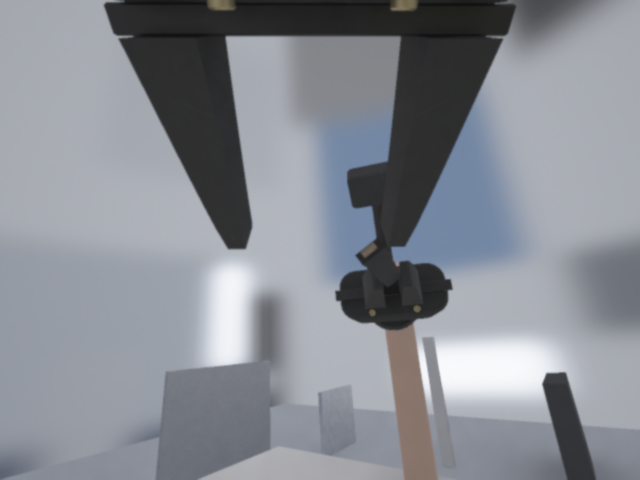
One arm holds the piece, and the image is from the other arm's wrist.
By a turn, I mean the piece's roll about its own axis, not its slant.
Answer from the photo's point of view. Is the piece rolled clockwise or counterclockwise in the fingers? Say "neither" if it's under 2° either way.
counterclockwise

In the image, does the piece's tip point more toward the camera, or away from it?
toward

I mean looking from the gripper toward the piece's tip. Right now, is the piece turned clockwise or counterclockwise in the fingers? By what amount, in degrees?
30° clockwise

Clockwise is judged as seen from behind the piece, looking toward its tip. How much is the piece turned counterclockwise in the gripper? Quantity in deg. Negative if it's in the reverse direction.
-30
